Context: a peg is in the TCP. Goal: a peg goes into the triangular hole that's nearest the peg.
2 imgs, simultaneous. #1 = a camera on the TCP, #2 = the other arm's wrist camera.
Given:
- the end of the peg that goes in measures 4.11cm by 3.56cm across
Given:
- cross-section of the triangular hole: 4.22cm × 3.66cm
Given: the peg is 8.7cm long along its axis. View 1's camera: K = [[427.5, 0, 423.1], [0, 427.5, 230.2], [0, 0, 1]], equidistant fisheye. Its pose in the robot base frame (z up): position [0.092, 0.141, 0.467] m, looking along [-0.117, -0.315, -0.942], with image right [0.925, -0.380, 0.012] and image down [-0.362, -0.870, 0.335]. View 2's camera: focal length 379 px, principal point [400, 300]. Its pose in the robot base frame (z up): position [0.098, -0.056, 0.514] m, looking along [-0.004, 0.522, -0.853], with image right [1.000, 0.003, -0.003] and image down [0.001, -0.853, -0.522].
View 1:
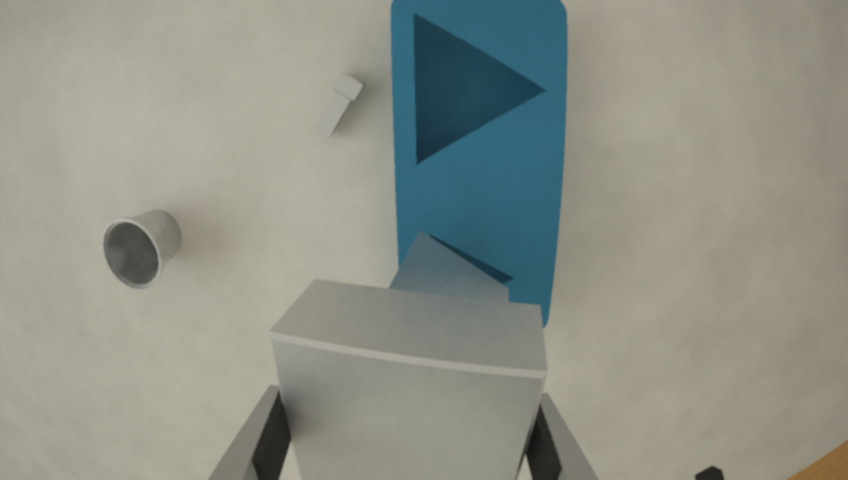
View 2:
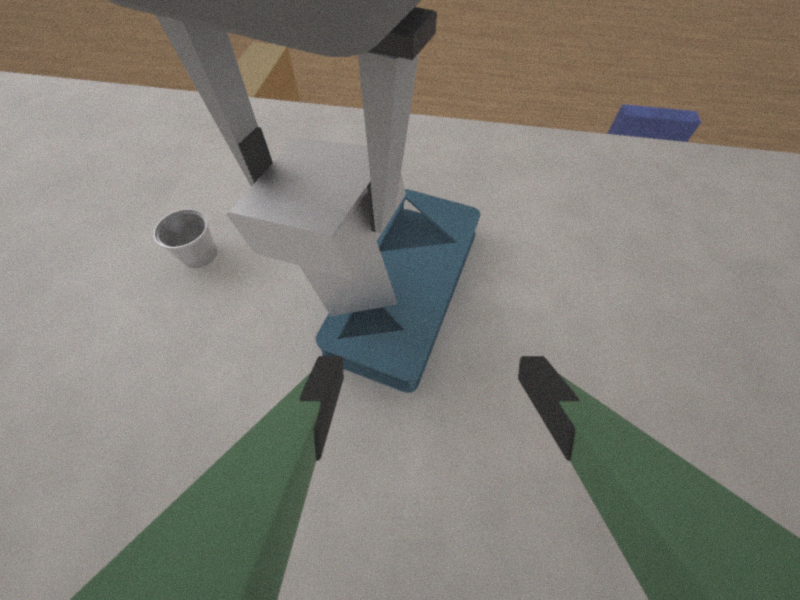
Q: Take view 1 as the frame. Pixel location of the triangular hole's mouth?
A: [459, 280]

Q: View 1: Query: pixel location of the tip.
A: [448, 280]

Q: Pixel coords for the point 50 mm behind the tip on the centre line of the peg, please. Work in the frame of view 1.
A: [426, 357]

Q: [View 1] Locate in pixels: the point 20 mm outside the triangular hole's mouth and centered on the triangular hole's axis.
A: [463, 302]

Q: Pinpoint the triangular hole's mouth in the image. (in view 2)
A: [369, 317]

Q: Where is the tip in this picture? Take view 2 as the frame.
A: [363, 295]

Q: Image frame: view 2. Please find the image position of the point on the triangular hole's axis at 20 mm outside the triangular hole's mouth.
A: [366, 300]

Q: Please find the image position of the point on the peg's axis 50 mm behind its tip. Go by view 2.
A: [338, 239]

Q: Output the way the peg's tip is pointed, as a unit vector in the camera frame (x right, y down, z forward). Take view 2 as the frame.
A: [0.18, 0.56, 0.81]

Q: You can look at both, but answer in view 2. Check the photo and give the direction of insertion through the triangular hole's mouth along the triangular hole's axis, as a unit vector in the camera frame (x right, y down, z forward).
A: [0.00, 0.52, 0.85]

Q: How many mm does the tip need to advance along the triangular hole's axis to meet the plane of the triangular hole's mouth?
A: 13.3 mm

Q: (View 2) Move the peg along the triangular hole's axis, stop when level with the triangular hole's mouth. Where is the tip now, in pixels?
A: [365, 306]

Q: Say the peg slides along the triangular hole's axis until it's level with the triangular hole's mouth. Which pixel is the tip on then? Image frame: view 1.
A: [446, 266]

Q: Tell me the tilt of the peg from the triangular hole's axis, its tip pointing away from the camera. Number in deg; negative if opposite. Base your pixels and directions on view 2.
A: -5.2

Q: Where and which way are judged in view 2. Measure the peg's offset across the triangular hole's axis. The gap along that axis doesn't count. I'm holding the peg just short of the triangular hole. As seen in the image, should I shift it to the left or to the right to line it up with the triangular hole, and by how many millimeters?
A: To the right, 1.3 mm

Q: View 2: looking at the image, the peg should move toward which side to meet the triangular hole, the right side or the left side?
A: the right side

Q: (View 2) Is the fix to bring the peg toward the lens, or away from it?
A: Toward the lens, 8.4 mm.

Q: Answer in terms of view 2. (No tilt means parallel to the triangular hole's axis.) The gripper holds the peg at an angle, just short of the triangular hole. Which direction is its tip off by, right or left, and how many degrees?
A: Right, 9.5 degrees

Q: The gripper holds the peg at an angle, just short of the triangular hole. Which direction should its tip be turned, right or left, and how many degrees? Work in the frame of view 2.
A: Left, 9.5 degrees

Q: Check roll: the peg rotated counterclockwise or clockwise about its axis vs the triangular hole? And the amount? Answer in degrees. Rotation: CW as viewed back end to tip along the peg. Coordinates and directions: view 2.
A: clockwise, 3.2°

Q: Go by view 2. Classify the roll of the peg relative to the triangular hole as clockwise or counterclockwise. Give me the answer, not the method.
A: clockwise

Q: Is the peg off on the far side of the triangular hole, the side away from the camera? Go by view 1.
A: No

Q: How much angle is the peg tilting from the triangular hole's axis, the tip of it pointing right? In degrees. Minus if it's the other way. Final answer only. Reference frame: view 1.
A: +10.8

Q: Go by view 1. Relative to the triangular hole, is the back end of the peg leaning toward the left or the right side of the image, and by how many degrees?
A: Toward the left side, 10.8 degrees
